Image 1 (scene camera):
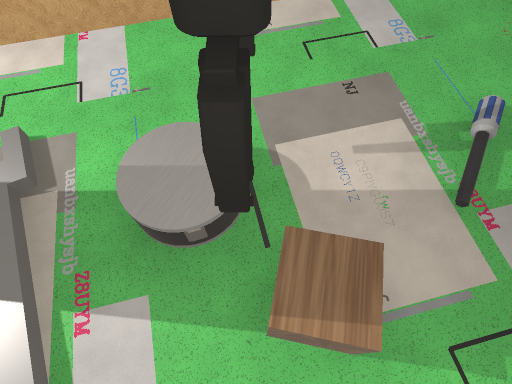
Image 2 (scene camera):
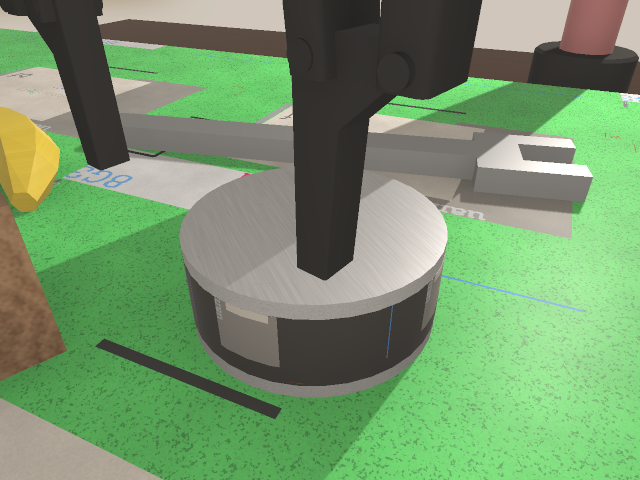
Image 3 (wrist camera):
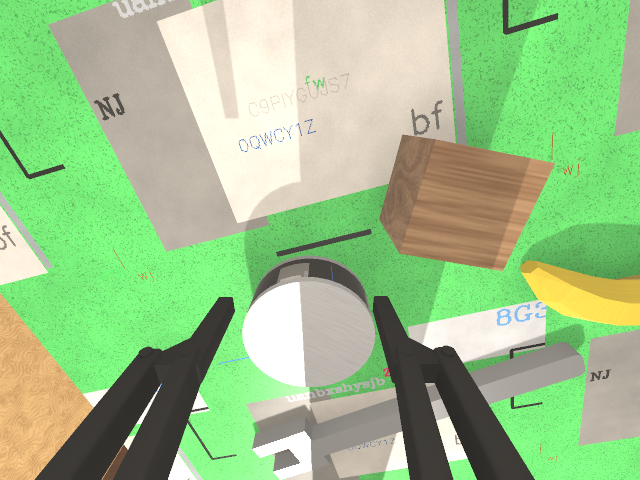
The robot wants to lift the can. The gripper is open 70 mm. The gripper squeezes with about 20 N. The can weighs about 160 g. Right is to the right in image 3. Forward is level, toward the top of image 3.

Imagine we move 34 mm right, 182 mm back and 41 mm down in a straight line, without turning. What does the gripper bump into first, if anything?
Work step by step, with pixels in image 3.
Path of the gripper's tip: [303, 304] to [350, 450]
Height above the table: 59 mm to 19 mm
Nothing is in the way.
Answer: Nothing
